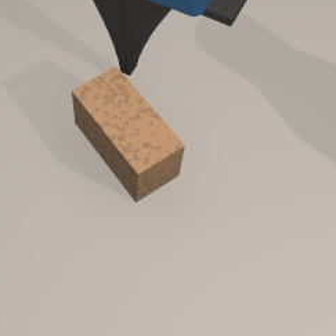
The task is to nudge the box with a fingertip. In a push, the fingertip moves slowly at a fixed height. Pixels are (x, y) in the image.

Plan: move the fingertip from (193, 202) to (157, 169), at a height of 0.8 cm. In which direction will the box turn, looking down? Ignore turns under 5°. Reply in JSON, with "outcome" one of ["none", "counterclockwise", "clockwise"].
{"outcome": "none"}
